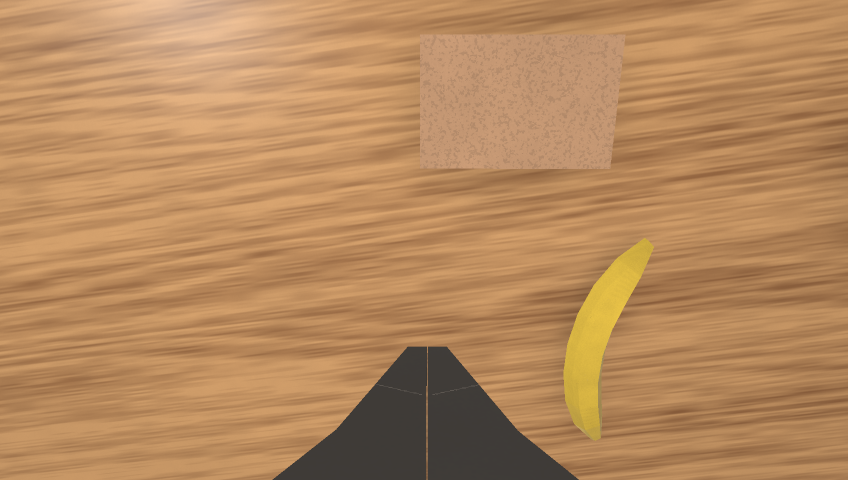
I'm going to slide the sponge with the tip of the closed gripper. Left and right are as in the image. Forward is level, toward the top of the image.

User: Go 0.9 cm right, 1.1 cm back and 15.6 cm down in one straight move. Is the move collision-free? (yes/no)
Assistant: yes
